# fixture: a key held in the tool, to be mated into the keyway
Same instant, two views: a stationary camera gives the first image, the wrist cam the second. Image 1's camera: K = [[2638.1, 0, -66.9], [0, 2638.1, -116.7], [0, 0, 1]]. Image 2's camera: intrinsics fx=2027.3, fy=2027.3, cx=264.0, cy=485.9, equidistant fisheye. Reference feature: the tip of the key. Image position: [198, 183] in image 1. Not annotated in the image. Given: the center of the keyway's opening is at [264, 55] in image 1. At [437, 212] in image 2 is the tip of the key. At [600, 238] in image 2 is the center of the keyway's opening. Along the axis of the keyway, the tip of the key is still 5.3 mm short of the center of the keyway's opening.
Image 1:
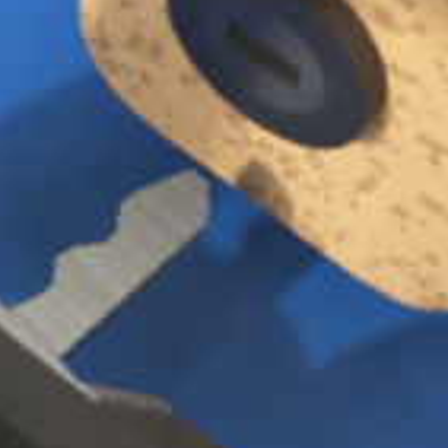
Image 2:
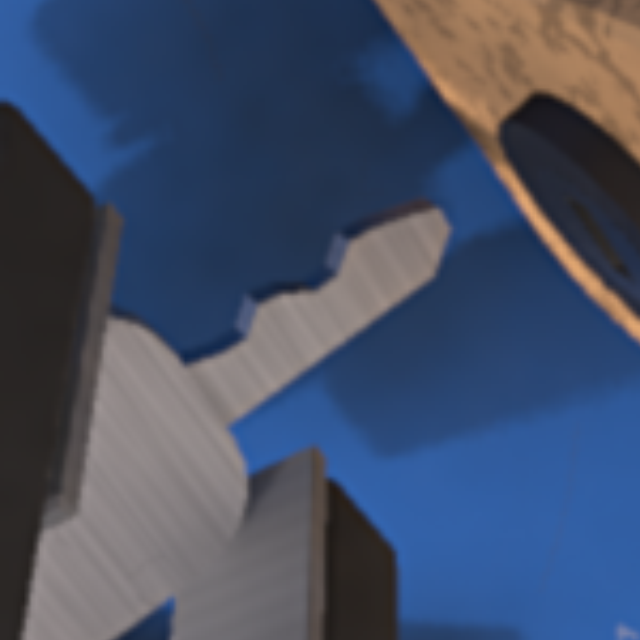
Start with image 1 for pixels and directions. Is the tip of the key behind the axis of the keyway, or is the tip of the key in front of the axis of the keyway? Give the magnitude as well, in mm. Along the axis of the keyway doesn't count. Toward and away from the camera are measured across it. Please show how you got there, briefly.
Image 1: tip at [198, 183], keyway at [264, 55]
Image 2: tip at [437, 212], keyway at [600, 238]
Let g be the gap along the axis, d the offset away from image 1's camera, and s the offset to the right in image 1
s ≈ 3.5 mm
In image 1 it looks 12.8 mm out along the axis: 0.86 g + 0.51 d = 12.8
In image 2 it looks -9.9 mm across the axis (down is positive): -0.76 d + 0.65 s = -9.9
Solving: g = 5.4 mm, d = 16.0 mm
Answer: 16.0 mm behind
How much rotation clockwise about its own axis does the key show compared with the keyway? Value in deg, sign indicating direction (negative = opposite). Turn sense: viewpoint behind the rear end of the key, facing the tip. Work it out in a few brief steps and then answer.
Across its tip, its midline runs from [190, 175] to [207, 190]
Matched to the keyway, that would run from [190, 175] to [207, 190]
So it's rolled about 0°
Answer: 0
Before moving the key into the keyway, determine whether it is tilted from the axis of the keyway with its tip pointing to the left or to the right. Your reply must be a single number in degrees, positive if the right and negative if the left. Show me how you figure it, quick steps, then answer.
Tip at [198, 183]
20 mm back along its center line: [47, 319]
If it were straight, that would be at [63, 328]
The difference has a component of 18.1 px to the left
At about 11.32 px/mm, that's 18.1 / 11.32 = 1.6 mm
Its rear end leans asin(1.6 / 20) = 5° that way, so its tip points to the right
Answer: 5
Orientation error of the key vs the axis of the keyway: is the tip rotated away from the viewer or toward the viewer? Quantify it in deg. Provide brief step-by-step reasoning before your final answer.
If it were straight, the key would be seen about 62° from end-on
It's seen about 66° from end-on
Its rear end leans 66 - 62 = 4° away from the viewer, so its tip points toward the viewer
Answer: 4° toward
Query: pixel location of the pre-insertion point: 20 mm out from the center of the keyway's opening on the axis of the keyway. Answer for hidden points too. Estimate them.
[125, 202]
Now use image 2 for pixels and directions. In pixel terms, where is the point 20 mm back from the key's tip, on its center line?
[226, 366]
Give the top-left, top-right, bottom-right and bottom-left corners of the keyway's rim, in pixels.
[563, 192], [586, 206], [637, 284], [614, 269]
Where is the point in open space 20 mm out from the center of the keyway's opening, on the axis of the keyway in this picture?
[390, 427]
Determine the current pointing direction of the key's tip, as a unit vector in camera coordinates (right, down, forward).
[0.81, -0.59, 0.03]
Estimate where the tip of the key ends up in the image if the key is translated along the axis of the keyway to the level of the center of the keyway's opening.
[488, 167]
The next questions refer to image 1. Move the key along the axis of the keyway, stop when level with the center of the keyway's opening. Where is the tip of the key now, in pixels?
[233, 146]
